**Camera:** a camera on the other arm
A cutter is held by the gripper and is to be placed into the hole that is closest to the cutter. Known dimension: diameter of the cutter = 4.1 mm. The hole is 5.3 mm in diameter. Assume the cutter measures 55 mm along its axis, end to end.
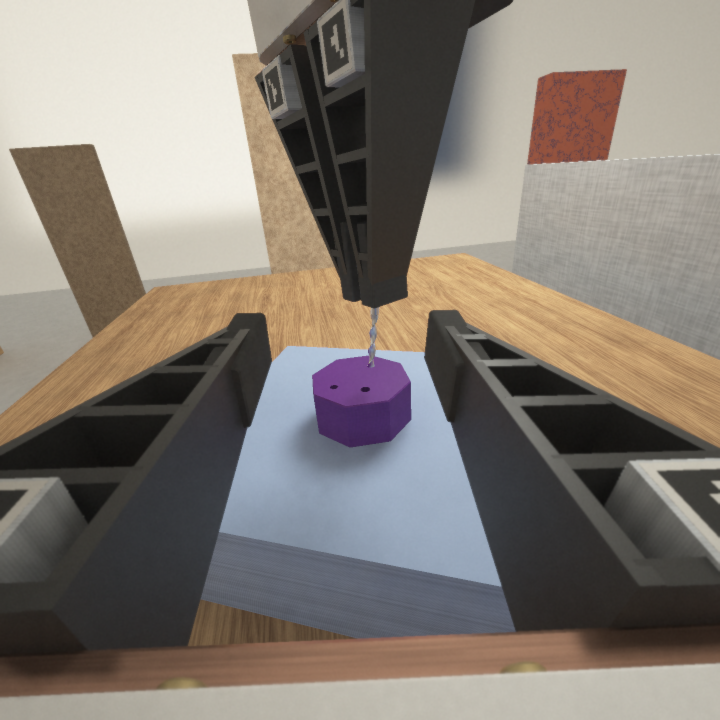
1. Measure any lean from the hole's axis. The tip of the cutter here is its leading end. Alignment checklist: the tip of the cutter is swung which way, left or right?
left
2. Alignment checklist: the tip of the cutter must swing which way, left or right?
right
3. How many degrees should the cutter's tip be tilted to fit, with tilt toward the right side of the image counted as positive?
7°
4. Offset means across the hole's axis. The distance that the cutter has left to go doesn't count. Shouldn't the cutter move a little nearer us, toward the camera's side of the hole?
Yes
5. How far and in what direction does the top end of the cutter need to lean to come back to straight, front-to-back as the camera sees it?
3° away from the camera
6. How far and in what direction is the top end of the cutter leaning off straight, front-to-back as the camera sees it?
3° toward the camera
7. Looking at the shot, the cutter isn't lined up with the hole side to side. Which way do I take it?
Left
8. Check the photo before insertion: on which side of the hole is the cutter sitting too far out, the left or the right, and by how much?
The right, 3.7 mm
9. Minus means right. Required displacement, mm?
3.7 mm
